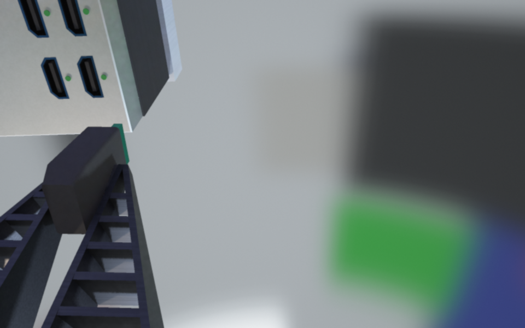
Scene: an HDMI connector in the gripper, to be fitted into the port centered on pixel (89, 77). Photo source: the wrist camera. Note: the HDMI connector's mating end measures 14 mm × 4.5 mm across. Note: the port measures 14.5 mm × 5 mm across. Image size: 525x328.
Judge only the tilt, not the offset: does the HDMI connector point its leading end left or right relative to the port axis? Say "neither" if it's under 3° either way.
neither

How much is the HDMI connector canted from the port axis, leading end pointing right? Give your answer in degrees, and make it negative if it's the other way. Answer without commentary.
1

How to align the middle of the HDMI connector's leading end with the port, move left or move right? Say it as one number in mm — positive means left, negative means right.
16.6

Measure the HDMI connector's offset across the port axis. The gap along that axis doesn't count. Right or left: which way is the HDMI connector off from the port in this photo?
It's off to the right.

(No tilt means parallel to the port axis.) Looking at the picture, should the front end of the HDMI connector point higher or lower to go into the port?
higher

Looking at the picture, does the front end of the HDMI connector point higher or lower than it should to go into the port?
lower

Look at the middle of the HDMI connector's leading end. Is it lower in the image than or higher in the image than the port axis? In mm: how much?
13.7 mm lower

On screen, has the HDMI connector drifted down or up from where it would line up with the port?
Down

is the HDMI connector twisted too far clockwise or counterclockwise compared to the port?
clockwise
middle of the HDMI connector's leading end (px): (119, 142)
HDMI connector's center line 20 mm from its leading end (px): (94, 173)
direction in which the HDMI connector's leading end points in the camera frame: [0.03, -0.49, 0.87]
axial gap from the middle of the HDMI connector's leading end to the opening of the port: 25.0 mm
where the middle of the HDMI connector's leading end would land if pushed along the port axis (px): (140, 111)
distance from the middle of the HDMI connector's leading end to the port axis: 21.5 mm
